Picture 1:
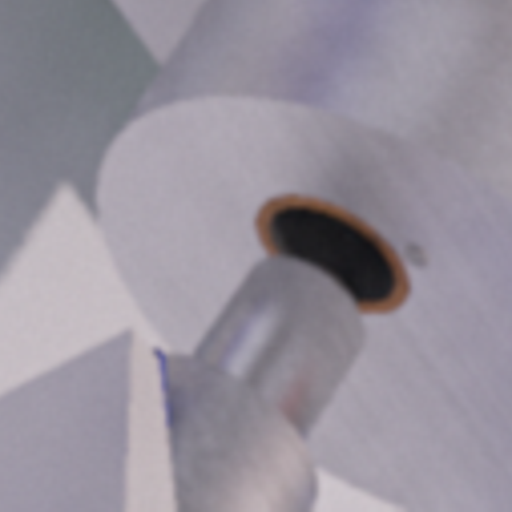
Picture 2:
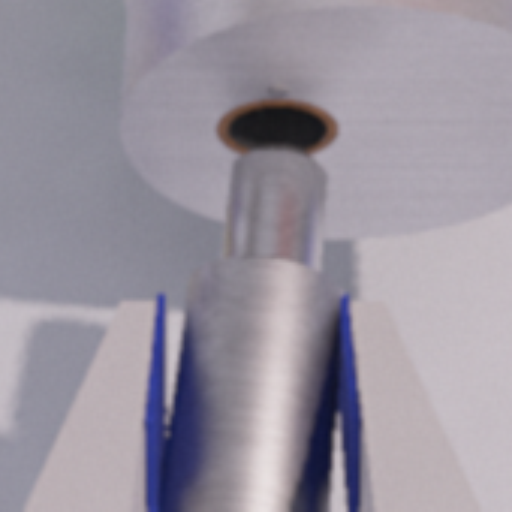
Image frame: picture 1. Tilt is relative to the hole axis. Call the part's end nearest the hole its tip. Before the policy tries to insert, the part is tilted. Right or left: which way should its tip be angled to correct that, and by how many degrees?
Left, 4.6 degrees

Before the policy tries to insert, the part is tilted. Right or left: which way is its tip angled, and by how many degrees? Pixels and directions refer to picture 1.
Right, 4.6 degrees

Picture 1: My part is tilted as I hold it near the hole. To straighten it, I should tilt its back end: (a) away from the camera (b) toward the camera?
a

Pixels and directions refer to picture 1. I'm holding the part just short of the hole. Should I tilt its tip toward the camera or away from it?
Toward the camera.
